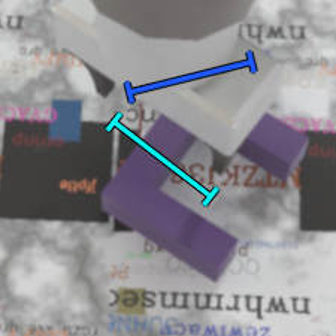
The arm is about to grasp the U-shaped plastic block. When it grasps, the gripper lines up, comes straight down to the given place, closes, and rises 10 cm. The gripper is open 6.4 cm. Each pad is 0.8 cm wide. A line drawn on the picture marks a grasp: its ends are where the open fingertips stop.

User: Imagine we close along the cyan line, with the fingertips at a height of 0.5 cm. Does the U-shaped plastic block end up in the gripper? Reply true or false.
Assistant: true
